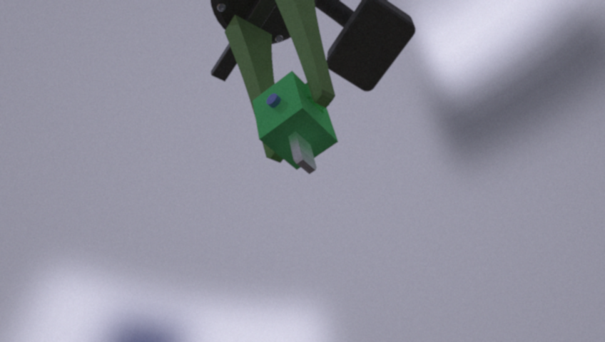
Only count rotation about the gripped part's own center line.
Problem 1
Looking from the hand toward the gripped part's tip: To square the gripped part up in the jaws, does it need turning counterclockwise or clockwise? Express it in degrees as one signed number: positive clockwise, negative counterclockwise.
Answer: +17
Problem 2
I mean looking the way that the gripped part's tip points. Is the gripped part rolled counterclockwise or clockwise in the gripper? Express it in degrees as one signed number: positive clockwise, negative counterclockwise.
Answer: -17
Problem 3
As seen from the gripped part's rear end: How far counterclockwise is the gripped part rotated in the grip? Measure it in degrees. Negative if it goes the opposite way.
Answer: +17
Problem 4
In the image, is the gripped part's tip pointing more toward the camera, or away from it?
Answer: Toward
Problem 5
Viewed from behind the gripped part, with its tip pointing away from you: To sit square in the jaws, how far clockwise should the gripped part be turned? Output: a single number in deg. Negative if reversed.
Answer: +17
